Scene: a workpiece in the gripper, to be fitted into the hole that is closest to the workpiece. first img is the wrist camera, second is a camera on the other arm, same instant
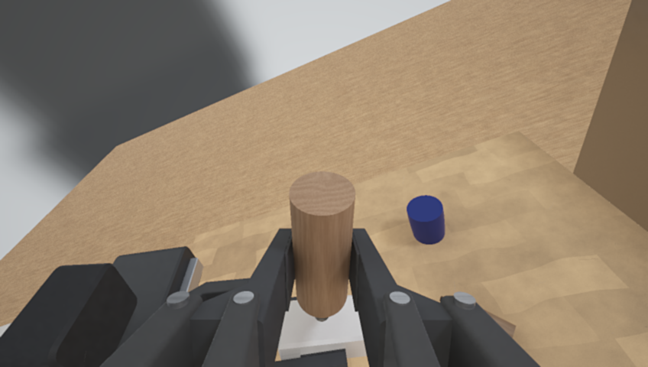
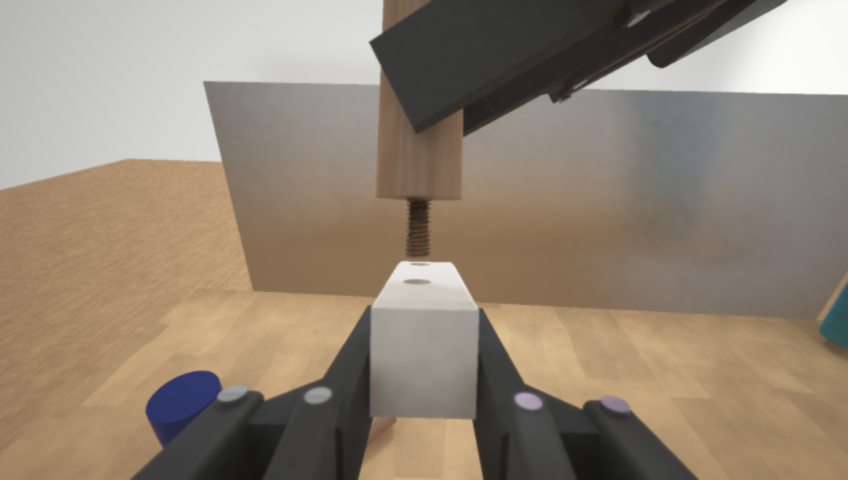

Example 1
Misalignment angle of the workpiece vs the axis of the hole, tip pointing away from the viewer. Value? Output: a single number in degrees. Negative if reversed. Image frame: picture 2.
0
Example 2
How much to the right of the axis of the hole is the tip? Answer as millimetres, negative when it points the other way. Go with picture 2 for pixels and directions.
0
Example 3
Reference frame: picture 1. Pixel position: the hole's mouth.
(321, 313)
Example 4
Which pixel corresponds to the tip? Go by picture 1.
(321, 307)
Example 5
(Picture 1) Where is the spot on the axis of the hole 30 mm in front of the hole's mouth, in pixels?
(321, 285)
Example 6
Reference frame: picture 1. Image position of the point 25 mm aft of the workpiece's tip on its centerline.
(321, 283)
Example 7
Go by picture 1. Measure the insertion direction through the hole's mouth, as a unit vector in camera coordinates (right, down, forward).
[-0.01, 0.77, 0.64]
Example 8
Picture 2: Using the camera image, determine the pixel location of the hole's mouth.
(417, 281)
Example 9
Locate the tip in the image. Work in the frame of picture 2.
(417, 256)
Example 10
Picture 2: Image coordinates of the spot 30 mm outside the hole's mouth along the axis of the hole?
(419, 179)
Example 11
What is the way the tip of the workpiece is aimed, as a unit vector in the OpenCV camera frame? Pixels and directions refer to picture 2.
[-0.02, 1.00, 0.07]
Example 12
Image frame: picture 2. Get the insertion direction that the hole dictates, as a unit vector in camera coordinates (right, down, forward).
[-0.02, 1.00, 0.07]
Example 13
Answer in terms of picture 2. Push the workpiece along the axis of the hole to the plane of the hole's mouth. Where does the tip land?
(417, 281)
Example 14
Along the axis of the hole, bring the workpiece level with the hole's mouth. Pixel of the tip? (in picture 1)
(321, 313)
